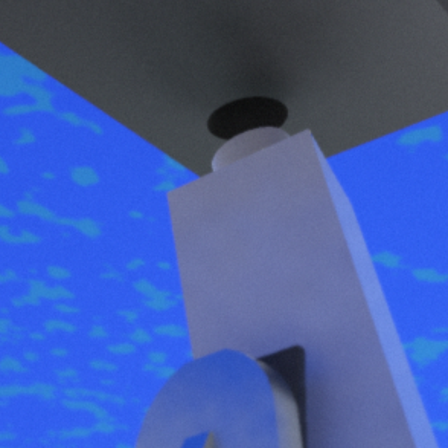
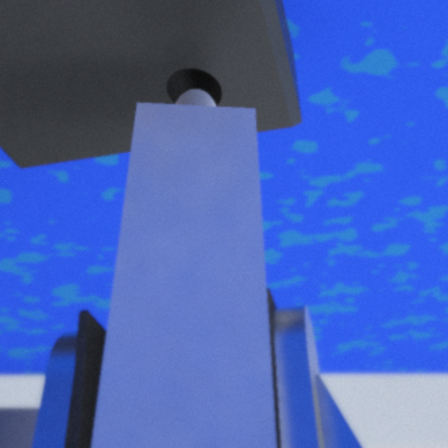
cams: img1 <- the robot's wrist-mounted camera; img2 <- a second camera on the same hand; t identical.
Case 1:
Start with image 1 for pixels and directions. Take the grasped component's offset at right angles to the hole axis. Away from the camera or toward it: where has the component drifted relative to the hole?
Toward it
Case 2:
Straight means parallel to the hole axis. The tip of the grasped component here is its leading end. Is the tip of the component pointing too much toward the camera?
No
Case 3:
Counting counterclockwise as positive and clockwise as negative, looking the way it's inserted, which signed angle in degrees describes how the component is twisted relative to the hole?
-16°
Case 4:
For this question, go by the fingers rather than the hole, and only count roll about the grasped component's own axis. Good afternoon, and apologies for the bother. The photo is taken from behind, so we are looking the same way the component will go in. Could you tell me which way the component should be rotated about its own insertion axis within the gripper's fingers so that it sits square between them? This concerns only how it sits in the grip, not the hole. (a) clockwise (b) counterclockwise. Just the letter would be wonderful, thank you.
b
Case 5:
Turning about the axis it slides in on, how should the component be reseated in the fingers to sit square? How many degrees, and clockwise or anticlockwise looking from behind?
16 degrees anticlockwise
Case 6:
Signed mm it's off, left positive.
-0.9 mm
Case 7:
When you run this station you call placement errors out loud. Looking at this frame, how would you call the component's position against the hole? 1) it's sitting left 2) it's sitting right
2
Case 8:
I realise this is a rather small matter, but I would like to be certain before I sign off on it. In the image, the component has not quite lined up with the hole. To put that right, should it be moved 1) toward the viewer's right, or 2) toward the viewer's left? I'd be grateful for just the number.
2
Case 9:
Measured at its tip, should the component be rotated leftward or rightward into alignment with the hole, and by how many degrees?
Rightward, 14°
